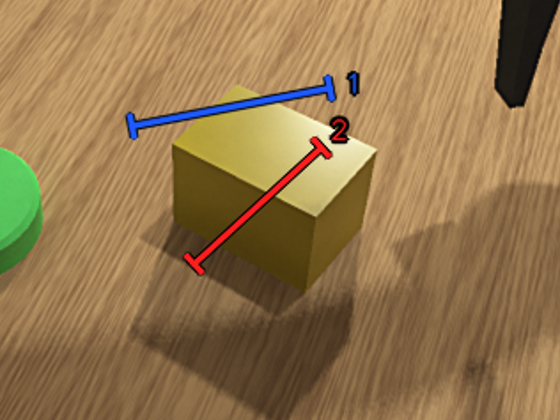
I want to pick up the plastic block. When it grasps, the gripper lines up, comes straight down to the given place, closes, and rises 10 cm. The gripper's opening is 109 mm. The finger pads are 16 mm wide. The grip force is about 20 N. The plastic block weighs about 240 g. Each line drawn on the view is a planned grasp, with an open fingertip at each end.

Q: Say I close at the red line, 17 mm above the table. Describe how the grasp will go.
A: It's held firmly, and lifts cleanly.
